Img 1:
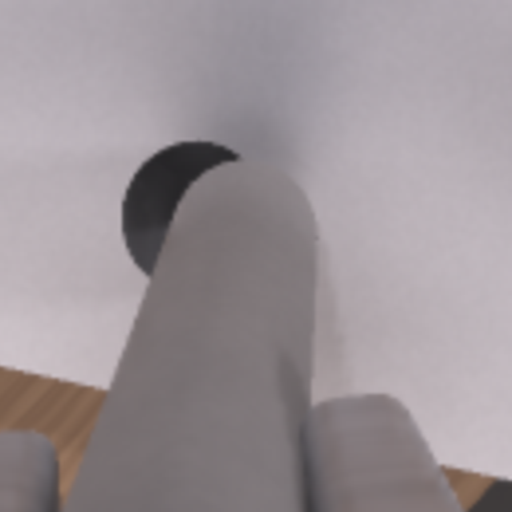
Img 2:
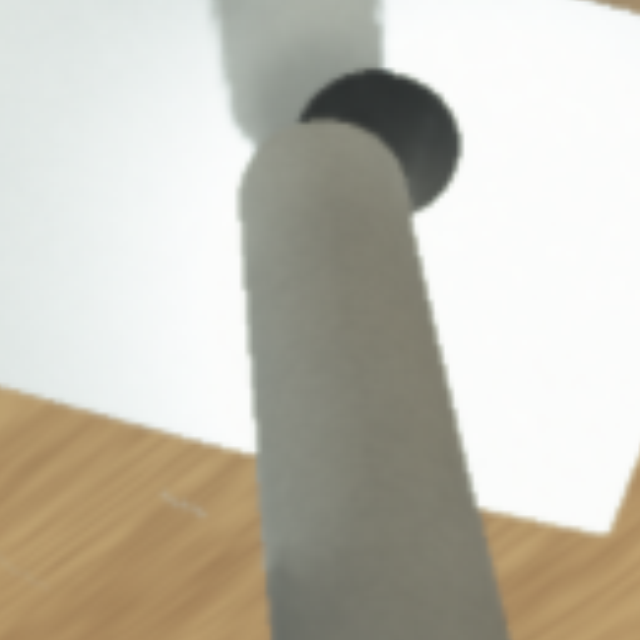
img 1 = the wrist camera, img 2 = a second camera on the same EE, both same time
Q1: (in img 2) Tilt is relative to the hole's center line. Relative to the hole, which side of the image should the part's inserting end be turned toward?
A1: Right
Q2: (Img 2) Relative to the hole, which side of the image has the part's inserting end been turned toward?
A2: Left
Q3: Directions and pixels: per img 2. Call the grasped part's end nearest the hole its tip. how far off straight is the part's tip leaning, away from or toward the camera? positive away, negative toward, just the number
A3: -4°
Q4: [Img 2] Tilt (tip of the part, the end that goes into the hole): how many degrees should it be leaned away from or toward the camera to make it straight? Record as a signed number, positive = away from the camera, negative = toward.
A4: 4°
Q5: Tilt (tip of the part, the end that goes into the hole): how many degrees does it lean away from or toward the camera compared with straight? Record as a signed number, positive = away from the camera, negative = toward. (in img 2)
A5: -4°
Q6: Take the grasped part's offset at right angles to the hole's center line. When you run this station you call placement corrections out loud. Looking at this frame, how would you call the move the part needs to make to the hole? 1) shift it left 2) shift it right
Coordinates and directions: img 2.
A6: 2
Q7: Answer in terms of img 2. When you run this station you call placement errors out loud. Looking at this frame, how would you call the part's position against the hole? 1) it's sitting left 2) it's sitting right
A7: 1
